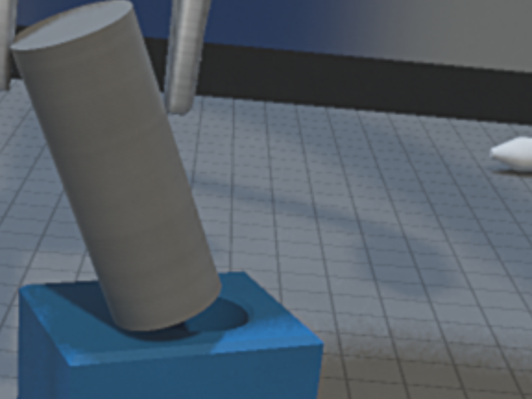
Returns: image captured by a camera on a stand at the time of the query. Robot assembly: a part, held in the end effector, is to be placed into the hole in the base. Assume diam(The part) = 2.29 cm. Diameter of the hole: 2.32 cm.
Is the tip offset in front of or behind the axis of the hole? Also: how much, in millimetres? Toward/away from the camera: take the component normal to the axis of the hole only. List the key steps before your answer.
Tip at (166, 300), hole at (195, 308)
Gap along the axis ≈ 5.7 mm
Pushed straight in, it lands at (164, 326)
Its miss has a component of 20.4 px toward the viewer
Scale that way ≈ 1.84 px/mm
Offset = 20.4 / 1.84 = 11.1 mm
Answer: 11.1 mm in front
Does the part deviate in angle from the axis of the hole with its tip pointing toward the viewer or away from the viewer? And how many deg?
6° away
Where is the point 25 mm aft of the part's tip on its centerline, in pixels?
(127, 187)
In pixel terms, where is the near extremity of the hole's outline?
(194, 329)
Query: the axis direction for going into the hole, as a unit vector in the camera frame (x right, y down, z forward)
[-0.09, 0.90, 0.43]
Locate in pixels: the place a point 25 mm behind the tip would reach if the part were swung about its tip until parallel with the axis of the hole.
(175, 179)
